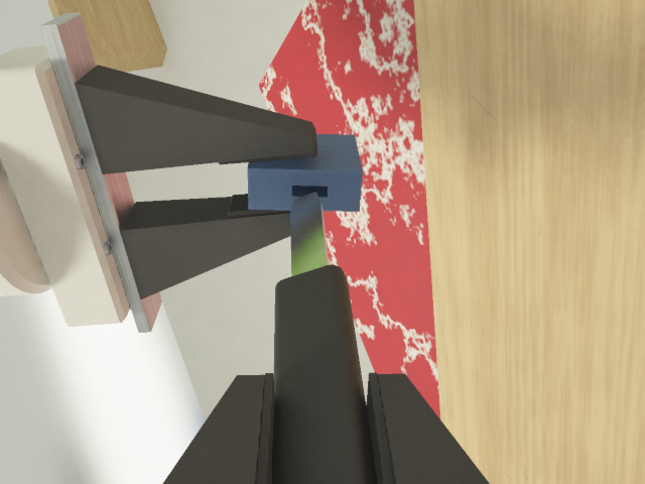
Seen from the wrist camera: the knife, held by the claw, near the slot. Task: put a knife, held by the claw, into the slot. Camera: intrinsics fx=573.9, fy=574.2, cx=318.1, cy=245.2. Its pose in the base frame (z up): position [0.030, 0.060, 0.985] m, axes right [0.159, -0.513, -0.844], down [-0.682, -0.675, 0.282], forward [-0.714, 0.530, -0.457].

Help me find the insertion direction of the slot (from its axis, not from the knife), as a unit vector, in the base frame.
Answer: [-0.26, 0.82, -0.51]
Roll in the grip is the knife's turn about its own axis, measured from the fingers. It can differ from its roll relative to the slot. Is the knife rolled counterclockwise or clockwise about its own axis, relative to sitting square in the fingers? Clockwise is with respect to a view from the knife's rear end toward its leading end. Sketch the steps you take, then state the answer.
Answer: Across its leading end, its midline runs from [294, 200] to [316, 193]
Square in the fingers, that would run from [293, 197] to [317, 196]
So it's rolled about 20° counterclockwise
Answer: Counterclockwise
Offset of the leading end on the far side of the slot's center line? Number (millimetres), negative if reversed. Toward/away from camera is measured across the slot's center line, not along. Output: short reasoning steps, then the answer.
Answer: Leading end at [305, 196], slot at [309, 191]
Gap along the axis ≈ 2.2 mm
Pushed straight in, it lands at [305, 193]
Its miss has a component of 2.1 px away from the camera
Scale that way ≈ 2.61 px/mm
Offset = 2.1 / 2.61 = 0.8 mm
Answer: 0.8
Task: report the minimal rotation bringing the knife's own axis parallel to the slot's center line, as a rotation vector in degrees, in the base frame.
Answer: [-2, 1, 3]
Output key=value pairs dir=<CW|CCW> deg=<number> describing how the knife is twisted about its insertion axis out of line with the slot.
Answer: dir=CCW deg=22
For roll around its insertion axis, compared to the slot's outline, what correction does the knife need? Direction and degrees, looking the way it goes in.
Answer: Clockwise 22°
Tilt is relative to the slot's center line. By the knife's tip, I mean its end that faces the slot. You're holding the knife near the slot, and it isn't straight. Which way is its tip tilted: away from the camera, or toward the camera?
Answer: toward
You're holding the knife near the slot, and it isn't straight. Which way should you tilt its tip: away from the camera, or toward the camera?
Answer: away
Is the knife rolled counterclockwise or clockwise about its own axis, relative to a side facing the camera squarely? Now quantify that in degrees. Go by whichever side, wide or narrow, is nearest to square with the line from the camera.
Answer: Counterclockwise, 17 deg
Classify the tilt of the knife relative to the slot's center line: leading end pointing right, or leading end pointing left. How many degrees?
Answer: Left, 1 deg
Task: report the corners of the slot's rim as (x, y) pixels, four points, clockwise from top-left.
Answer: [292, 185], [327, 186], [327, 197], [292, 196]
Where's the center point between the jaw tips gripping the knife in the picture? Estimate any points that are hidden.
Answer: [320, 396]
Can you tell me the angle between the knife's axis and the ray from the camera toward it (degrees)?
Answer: 30 deg
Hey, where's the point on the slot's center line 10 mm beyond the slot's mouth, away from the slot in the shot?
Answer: [310, 205]
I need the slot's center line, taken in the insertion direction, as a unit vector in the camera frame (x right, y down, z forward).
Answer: [-0.03, -0.52, 0.85]
